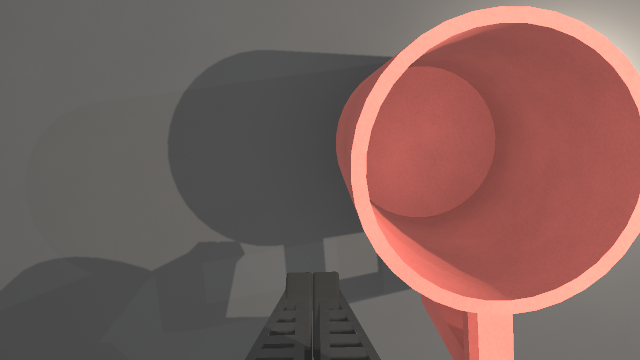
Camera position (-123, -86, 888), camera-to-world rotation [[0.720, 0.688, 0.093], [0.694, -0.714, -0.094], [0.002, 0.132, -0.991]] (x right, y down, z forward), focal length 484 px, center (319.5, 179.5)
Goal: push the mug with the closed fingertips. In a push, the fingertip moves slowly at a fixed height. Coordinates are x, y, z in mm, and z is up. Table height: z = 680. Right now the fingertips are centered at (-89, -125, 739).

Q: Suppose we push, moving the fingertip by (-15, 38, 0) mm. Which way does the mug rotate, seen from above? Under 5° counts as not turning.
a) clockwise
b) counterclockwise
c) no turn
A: a

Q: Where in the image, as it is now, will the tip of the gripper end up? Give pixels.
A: (362, 160)

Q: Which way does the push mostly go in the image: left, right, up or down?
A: up
